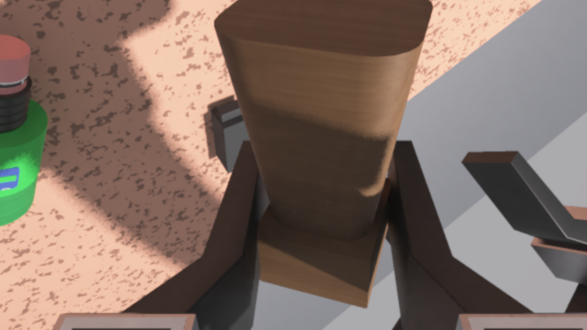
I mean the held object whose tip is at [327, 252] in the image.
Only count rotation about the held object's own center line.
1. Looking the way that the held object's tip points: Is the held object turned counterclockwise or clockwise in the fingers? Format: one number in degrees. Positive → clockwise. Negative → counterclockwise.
16.6

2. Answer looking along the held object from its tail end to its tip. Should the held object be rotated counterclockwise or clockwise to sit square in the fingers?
Counterclockwise

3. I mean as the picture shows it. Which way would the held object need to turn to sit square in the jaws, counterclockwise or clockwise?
Counterclockwise

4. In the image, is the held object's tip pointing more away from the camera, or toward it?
Away
